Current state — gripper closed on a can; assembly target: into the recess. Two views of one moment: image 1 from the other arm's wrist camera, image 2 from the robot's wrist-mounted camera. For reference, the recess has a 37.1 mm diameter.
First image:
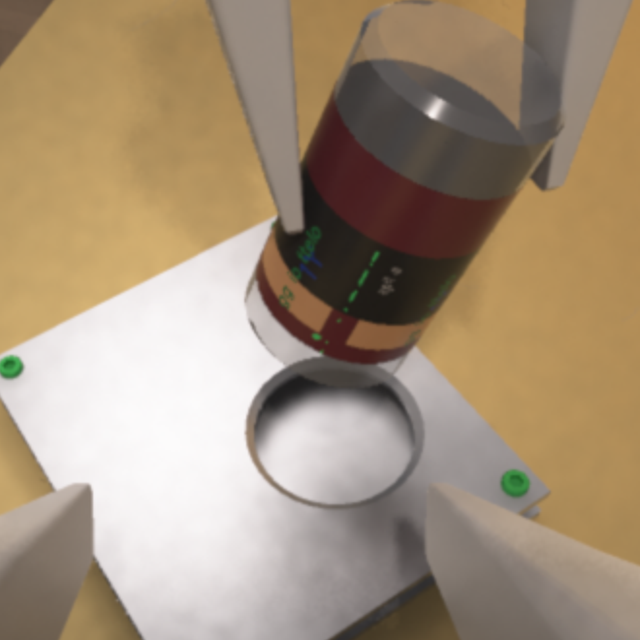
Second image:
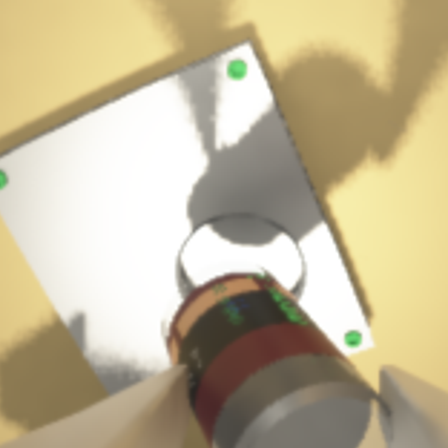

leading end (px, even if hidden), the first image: [323, 325]
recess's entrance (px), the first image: [334, 428]
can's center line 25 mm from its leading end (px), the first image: [373, 236]
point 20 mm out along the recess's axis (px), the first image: [337, 379]
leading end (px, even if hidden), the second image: [224, 318]
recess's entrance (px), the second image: [240, 275]
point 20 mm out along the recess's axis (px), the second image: [236, 307]
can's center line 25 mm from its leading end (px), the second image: [255, 367]
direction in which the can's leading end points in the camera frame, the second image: [-0.35, -0.42, 0.84]
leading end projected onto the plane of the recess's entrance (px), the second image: [233, 262]
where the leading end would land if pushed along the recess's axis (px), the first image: [320, 414]

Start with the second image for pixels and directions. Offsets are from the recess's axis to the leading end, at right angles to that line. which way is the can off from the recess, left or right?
left

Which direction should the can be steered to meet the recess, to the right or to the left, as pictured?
It should be steered to the right.

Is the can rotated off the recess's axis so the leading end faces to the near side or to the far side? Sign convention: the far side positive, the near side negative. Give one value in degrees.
5

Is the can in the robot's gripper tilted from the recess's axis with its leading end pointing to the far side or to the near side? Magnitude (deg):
far side, 5 degrees

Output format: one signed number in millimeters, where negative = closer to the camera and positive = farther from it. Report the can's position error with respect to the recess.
-4.0

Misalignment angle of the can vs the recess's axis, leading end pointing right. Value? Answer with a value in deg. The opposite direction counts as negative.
-20

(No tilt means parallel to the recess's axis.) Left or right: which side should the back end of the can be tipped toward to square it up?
Left
